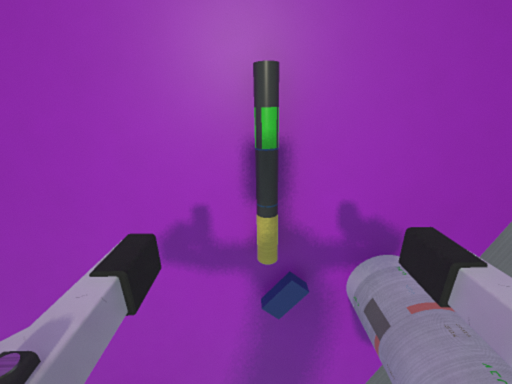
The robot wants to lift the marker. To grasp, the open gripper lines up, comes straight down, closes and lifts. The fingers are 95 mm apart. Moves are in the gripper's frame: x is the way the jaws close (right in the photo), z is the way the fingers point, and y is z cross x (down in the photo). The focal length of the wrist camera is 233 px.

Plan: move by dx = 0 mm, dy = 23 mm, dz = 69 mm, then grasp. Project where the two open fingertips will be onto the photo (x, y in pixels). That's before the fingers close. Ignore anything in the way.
[201, 222] and [336, 219]

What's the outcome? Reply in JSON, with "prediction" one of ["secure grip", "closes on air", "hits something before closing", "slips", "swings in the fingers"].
{"prediction": "closes on air"}
